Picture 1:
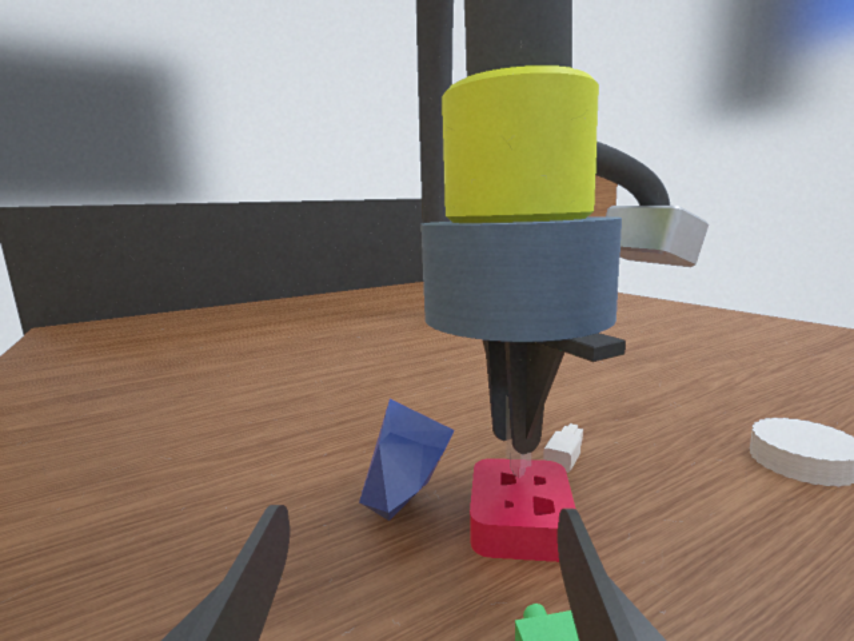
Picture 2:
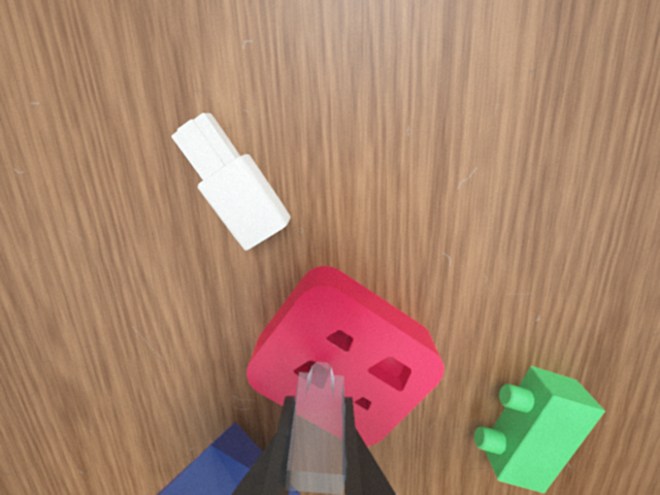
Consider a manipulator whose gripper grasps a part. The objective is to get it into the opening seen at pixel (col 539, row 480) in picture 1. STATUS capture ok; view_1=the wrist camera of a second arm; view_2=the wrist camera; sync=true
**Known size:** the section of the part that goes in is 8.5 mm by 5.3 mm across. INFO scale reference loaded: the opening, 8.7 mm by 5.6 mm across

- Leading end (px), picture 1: (518, 475)
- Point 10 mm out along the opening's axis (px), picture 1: (540, 462)
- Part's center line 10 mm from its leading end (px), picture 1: (518, 456)
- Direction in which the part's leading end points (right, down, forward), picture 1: [0.04, 0.97, 0.23]
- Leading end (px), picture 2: (321, 366)
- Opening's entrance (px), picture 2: (341, 340)
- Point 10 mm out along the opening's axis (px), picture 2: (341, 359)
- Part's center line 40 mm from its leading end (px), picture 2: (315, 480)
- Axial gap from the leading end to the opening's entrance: 2 mm
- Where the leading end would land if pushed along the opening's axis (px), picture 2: (322, 362)
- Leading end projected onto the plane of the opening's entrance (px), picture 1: (518, 479)
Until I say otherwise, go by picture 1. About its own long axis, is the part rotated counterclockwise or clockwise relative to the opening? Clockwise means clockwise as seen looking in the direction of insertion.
Counterclockwise
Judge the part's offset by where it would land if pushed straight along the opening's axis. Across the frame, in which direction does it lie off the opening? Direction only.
left
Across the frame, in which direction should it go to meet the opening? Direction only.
right
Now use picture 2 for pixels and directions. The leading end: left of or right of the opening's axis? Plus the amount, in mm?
Left, 6 mm
